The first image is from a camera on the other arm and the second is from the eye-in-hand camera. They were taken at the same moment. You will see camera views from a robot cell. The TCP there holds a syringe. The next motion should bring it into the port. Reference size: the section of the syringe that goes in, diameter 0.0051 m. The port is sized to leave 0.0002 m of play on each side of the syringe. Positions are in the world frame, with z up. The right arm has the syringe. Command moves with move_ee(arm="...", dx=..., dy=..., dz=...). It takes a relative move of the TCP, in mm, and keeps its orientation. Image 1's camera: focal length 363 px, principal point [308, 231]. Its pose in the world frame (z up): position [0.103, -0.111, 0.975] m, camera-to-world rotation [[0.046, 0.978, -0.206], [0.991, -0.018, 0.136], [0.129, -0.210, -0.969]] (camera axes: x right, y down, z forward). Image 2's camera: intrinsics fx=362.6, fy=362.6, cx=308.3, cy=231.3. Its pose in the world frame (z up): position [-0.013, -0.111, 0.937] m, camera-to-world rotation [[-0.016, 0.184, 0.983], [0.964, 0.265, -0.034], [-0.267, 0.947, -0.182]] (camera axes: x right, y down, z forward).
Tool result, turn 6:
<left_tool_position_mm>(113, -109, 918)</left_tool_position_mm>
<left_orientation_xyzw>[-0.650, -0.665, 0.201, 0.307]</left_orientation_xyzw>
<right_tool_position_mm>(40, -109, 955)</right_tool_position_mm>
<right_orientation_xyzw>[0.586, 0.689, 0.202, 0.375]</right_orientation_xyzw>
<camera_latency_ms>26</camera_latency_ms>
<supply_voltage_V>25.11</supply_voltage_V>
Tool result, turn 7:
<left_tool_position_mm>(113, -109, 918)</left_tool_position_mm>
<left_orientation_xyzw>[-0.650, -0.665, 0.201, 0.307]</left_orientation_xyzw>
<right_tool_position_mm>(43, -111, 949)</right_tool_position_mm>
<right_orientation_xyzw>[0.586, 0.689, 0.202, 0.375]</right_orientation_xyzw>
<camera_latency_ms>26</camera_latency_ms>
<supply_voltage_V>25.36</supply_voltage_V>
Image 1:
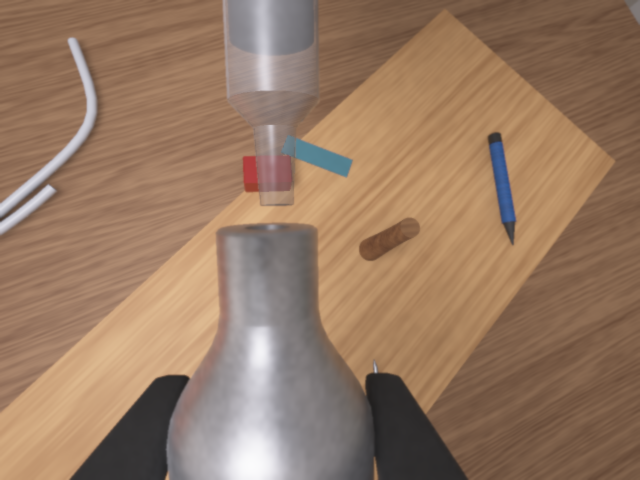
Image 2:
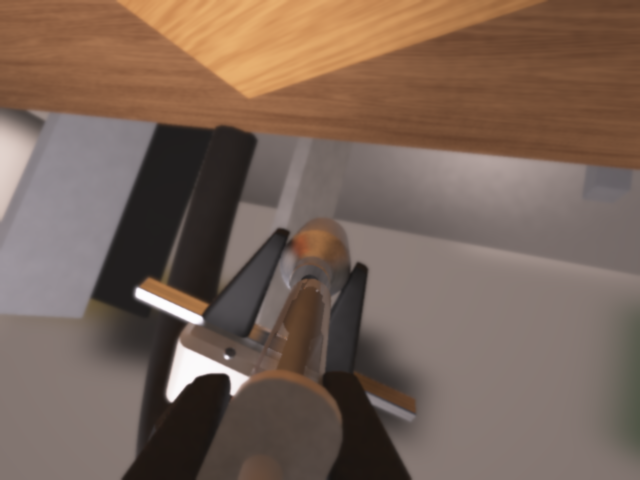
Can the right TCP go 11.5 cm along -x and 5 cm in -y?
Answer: move_ee(arm="right", dx=-115, dy=-50, dz=0)
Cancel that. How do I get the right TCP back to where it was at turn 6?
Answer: move_ee(arm="right", dx=-3, dy=2, dz=6)
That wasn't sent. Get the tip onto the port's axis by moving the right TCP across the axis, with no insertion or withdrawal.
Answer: move_ee(arm="right", dx=0, dy=-1, dz=1)
